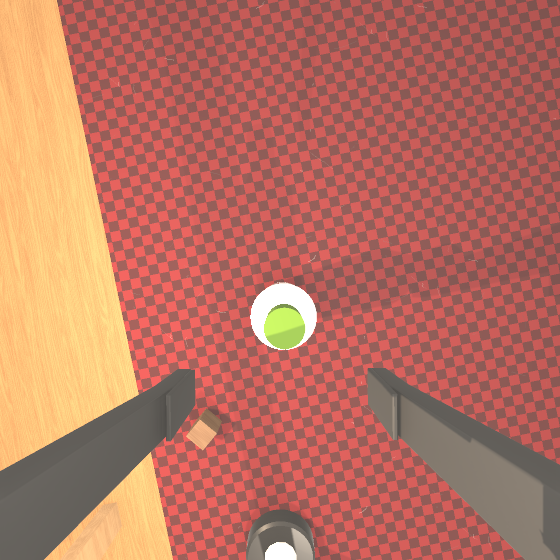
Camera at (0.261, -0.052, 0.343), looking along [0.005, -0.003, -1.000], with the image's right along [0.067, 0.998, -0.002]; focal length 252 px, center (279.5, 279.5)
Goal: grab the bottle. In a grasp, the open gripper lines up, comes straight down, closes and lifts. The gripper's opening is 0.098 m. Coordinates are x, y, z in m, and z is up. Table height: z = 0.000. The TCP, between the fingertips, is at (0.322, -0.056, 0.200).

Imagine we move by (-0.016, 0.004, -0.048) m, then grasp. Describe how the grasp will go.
It's held firmly, and lifts cleanly.
